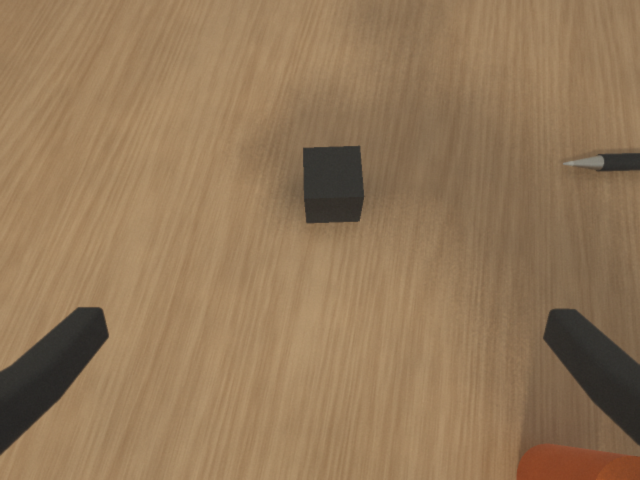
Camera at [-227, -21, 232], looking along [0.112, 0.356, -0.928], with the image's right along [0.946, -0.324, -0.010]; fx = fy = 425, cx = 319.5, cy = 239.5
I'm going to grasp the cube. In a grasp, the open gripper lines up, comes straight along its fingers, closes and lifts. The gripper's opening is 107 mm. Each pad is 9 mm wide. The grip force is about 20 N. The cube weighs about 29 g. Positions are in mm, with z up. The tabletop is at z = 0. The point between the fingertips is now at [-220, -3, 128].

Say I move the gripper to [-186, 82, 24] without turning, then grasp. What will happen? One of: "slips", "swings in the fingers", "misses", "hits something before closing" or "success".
success

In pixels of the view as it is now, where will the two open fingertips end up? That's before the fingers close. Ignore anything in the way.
[235, 193] and [430, 193]

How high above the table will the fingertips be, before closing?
24 mm

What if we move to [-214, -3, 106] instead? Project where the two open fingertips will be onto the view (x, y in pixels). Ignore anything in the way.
[163, 331] and [528, 332]

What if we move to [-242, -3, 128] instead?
[14, 353] and [463, 355]

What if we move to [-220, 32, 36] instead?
[188, 290] and [413, 291]

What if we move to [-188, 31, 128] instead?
[204, 172] and [587, 172]
